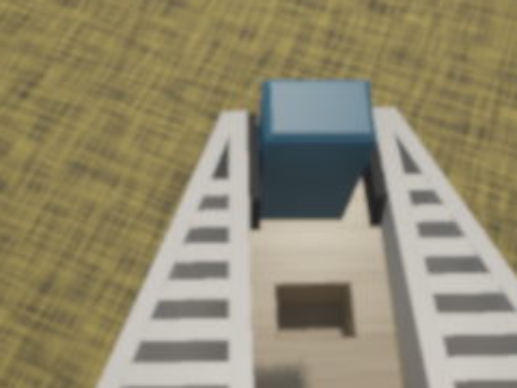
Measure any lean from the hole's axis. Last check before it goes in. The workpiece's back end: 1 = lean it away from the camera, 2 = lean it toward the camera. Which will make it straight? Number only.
1
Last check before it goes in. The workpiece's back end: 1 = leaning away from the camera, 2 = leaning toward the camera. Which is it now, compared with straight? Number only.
2
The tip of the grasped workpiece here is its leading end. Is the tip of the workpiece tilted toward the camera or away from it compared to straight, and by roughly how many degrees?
Away from the camera, 2.1°
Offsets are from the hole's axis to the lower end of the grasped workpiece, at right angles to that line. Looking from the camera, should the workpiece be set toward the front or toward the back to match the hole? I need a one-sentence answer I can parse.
It should be set toward the front.
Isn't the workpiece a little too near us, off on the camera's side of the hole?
No
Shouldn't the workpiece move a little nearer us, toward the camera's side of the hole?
Yes
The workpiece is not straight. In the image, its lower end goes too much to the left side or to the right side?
left
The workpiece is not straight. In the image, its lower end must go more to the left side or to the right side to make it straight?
right
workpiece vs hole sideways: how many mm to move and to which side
7 mm, right
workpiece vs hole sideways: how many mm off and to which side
7 mm, left
